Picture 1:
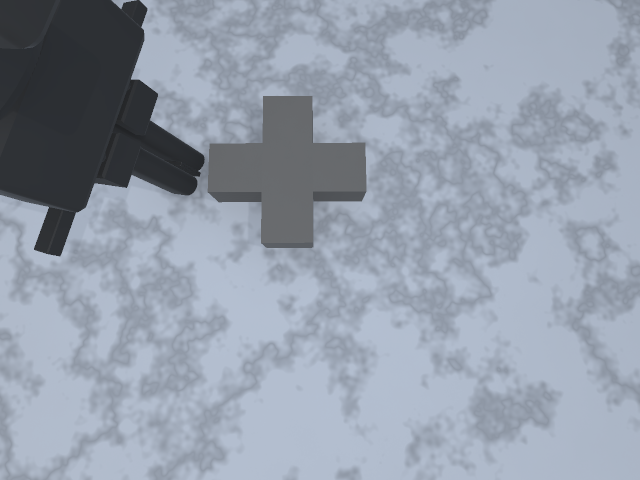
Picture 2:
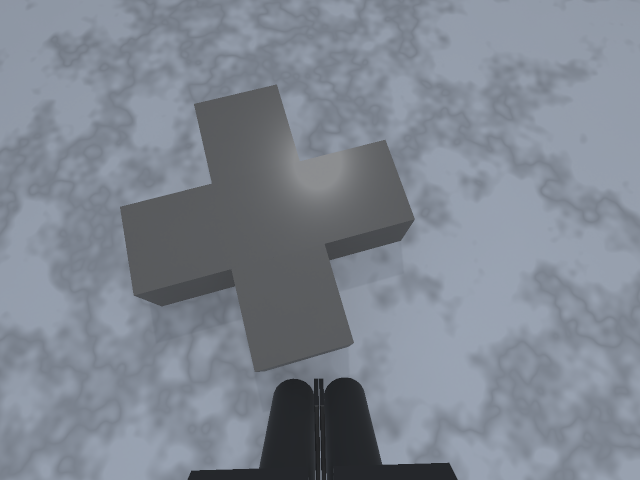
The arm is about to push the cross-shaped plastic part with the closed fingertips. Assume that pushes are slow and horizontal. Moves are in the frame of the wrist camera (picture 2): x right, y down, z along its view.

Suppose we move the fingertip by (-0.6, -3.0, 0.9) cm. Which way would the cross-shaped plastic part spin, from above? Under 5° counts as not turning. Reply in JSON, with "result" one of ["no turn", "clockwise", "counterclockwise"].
{"result": "no turn"}
